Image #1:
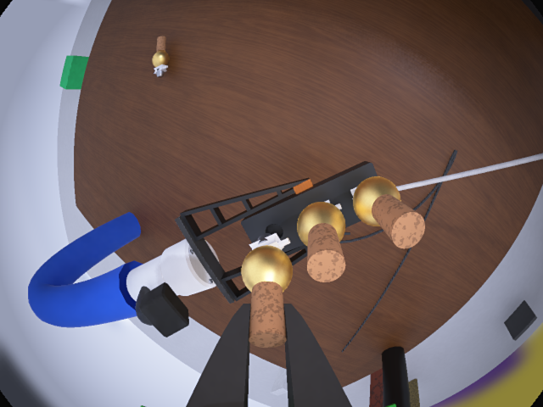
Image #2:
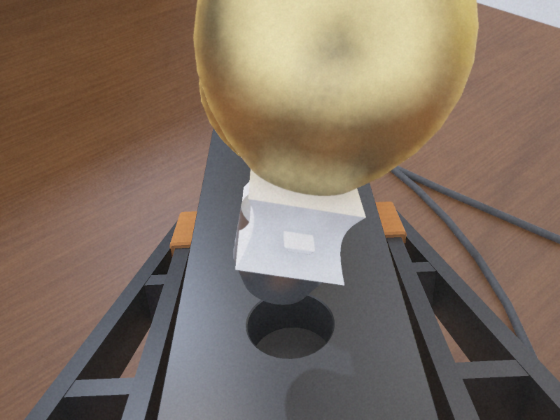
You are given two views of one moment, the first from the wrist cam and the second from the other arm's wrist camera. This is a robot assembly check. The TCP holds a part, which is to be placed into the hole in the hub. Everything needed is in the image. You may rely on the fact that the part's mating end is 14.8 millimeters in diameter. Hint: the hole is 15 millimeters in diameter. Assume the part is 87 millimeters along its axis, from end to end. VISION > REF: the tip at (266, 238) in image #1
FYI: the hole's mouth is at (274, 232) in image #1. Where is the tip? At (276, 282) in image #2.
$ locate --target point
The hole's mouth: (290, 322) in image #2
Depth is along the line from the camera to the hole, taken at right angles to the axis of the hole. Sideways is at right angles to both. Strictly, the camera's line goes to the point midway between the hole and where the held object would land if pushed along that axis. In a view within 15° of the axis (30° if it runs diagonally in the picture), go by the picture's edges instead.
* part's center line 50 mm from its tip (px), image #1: (267, 286)
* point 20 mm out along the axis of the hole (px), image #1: (269, 242)
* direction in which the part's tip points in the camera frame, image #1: [-0.02, -0.43, 0.90]
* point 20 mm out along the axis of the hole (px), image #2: (285, 233)
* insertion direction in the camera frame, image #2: [0.05, 0.81, 0.58]
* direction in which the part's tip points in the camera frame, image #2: [-0.19, 0.85, 0.49]
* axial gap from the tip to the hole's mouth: 13 mm
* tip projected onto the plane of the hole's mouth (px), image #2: (279, 337)
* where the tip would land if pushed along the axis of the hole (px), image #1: (269, 231)

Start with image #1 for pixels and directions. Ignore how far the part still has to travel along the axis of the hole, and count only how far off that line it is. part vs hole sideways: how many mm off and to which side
3 mm, left

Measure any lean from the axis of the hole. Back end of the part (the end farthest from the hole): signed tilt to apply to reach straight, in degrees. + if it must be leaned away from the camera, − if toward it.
-5°

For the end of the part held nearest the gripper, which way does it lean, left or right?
right

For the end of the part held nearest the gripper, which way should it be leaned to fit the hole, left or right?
left
